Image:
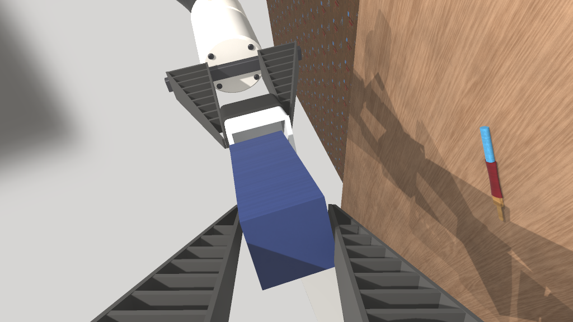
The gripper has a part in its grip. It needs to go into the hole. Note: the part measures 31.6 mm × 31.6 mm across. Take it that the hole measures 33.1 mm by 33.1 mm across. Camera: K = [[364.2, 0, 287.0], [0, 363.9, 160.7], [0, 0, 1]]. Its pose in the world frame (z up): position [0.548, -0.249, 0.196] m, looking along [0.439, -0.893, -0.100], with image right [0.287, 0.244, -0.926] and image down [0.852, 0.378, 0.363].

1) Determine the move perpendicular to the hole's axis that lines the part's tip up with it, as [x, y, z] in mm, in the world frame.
[-2.1, 0.1, -3.6]

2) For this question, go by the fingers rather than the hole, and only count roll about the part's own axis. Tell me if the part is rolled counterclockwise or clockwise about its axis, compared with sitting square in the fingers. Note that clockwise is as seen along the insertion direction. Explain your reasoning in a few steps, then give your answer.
Across its tip, its midline runs from (236, 169) to (287, 154)
Square in the fingers, that would run from (235, 163) to (288, 160)
So it's rolled about 13° counterclockwise
Answer: Counterclockwise

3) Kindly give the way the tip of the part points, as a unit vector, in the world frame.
[0.06, -1.00, -0.04]

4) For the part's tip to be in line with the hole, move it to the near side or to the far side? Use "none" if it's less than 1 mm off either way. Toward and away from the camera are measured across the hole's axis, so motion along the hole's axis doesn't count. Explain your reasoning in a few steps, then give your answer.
Tip at (262, 161), hole at (264, 151)
Gap along the axis ≈ 8.9 mm
Pushed straight in, it lands at (260, 156)
Its miss has a component of 2.9 px to the far side
Scale that way ≈ 1.48 px/mm
Offset = 2.9 / 1.48 = 2.0 mm
Answer: Near side

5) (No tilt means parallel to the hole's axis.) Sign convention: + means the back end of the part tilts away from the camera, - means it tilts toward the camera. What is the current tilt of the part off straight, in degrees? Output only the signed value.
-3

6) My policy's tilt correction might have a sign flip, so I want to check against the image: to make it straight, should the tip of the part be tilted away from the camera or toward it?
The tip should be tilted toward the camera.

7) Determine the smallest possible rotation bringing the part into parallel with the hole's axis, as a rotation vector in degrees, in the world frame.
[-1, 0, -3]

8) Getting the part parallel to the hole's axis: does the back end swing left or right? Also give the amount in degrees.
Right, 1°
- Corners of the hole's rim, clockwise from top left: (231, 133), (284, 119), (295, 167), (245, 181)
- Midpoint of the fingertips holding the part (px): (285, 213)
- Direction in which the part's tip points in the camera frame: [-0.19, -0.34, 0.92]
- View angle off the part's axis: 22°
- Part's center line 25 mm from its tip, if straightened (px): (269, 180)
